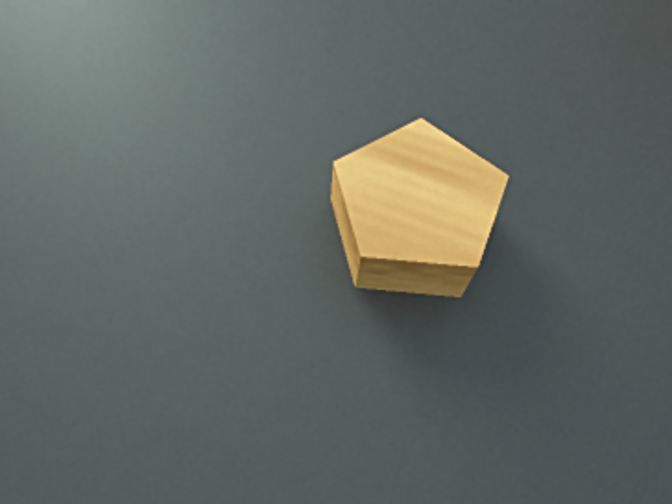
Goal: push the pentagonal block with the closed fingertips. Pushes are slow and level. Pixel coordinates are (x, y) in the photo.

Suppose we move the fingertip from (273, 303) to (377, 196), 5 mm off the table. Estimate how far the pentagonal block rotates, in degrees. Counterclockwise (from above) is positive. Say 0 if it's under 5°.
-34
